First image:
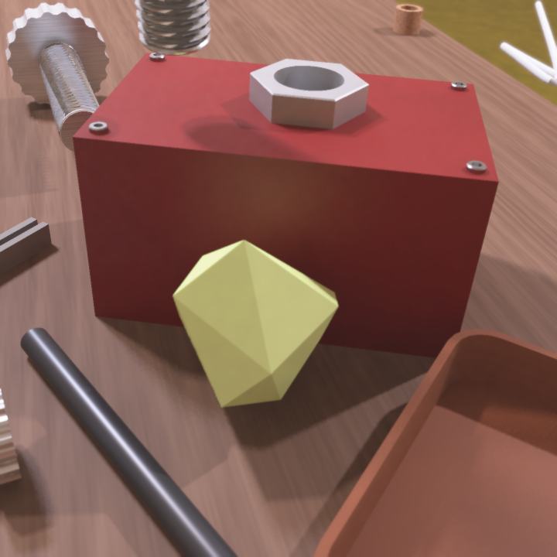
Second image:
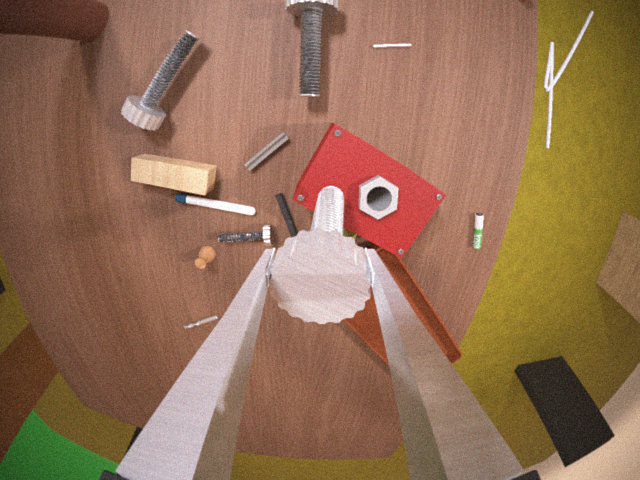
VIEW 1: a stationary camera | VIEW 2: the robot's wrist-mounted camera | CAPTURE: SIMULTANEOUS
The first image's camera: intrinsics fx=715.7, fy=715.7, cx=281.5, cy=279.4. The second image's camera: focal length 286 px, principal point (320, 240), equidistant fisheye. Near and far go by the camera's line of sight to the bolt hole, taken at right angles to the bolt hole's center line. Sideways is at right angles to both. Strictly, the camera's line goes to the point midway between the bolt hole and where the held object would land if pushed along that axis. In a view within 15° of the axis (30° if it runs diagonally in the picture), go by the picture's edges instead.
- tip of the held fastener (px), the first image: (175, 39)
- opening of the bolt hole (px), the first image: (309, 77)
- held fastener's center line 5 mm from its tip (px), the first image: (174, 22)
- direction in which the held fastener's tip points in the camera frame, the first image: [-0.02, 0.71, 0.71]
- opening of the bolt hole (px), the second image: (379, 198)
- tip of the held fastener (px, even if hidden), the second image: (331, 197)
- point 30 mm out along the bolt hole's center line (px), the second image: (387, 211)
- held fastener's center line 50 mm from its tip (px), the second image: (326, 231)
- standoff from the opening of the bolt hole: 12.7 mm
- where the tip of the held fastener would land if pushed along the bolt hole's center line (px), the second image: (330, 193)
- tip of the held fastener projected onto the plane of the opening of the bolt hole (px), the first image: (177, 84)
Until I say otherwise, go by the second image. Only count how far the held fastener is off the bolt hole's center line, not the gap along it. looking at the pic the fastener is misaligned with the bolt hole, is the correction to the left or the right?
to the right
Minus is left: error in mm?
-34.5 mm
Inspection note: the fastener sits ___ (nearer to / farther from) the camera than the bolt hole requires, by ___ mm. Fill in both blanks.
Nearer to, 20.2 mm
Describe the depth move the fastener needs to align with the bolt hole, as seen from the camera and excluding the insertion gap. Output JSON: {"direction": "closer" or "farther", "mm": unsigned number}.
{"direction": "farther", "mm": 20.2}
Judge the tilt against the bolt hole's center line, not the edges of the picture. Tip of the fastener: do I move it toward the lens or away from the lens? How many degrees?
Away from the lens, 5°
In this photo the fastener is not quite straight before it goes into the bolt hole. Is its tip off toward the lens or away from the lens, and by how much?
Toward the lens, 5°
